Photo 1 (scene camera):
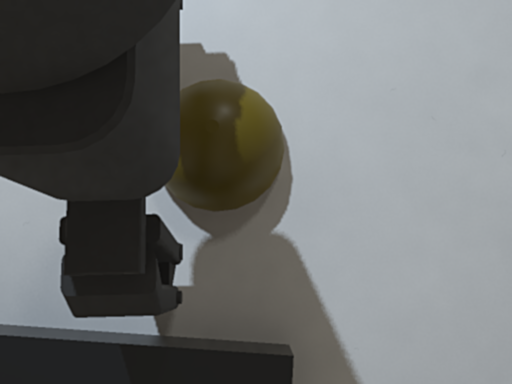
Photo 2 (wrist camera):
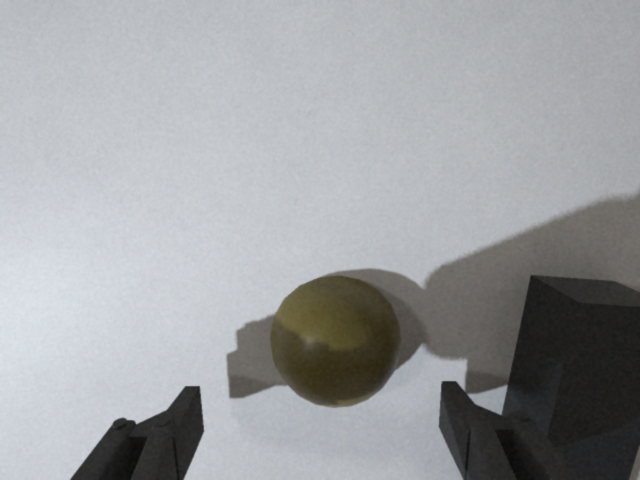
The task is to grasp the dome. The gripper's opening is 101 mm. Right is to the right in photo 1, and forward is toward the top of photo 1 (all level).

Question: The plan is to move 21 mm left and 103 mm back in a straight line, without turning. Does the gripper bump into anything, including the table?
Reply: Yes
